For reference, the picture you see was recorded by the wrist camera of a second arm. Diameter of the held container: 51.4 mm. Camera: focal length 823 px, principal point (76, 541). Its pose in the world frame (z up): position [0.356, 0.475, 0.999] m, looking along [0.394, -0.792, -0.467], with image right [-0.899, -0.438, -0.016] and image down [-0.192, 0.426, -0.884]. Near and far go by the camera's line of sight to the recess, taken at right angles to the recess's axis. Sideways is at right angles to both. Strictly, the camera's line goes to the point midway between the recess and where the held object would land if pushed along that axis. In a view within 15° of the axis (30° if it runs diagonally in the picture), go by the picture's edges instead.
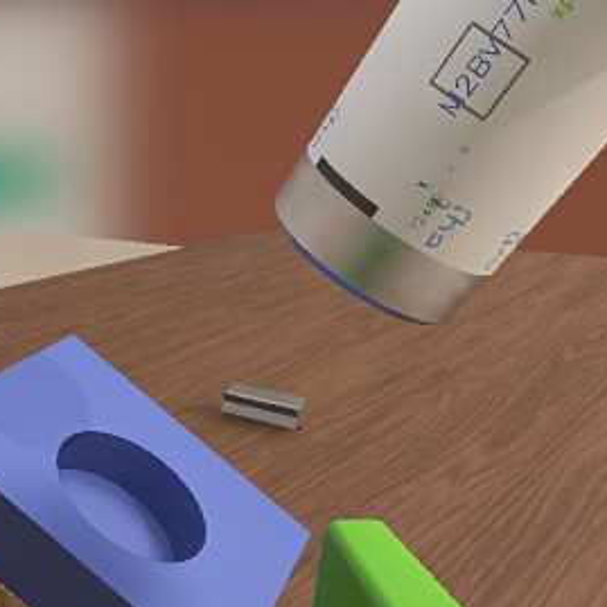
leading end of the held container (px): (359, 262)
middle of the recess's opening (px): (133, 493)
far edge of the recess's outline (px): (161, 460)
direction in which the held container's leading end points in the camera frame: [-0.42, 0.63, 0.65]
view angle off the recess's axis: 58 degrees
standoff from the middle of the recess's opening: 87 mm
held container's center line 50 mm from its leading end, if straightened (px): (527, 59)
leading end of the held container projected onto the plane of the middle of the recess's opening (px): (164, 497)
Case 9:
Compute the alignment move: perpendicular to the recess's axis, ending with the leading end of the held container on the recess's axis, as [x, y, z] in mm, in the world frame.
[6.2, 9.5, 4.1]
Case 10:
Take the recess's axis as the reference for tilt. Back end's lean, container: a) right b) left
b
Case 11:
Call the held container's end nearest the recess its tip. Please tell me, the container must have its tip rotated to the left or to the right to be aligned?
To the left.
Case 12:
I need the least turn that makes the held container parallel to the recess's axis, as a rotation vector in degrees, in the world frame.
[3, -3, 2]
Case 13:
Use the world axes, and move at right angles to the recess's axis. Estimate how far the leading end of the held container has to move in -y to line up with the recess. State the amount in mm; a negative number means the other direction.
-10
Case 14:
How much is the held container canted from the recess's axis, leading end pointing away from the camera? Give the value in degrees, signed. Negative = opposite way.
3
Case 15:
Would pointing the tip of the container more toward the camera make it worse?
No
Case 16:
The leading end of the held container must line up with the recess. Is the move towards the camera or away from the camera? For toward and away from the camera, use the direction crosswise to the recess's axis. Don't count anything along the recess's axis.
towards
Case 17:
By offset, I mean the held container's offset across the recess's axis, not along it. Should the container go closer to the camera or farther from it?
Closer
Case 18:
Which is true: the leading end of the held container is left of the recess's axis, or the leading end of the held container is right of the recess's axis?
right
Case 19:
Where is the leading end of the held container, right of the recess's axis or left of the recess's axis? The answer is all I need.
right
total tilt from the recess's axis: 5 degrees
